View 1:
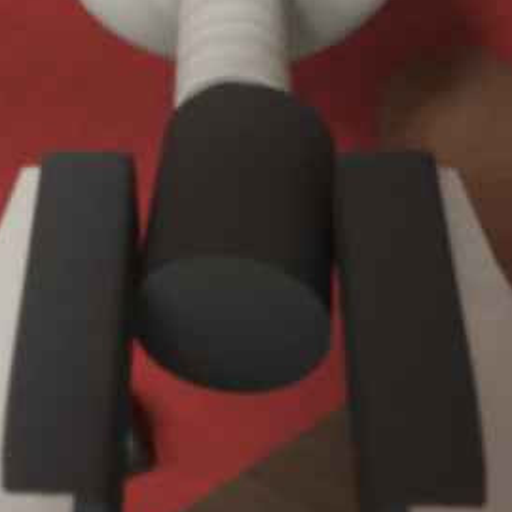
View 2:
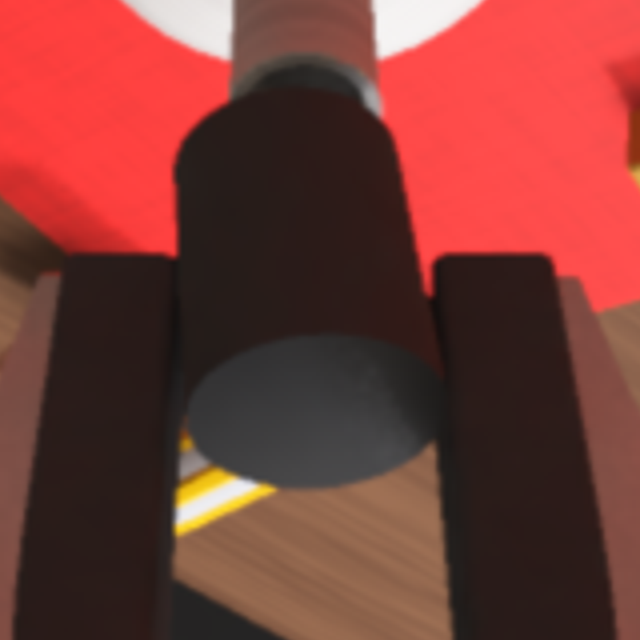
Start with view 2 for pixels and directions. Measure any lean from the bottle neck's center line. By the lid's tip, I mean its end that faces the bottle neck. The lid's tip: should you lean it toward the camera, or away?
away
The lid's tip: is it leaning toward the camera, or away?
toward
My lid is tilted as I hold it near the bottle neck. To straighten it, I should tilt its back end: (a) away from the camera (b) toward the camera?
b
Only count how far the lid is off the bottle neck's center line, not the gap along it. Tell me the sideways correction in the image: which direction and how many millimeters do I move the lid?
Right, 1.3 mm
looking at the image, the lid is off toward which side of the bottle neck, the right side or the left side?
the left side
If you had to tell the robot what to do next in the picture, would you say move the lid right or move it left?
I'd say move it right.
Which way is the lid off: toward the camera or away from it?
Away from the camera, 0.6 mm.
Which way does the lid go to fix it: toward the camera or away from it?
Toward the camera, 0.6 mm.
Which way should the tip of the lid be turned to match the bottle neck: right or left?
Right
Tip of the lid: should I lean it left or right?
Right.
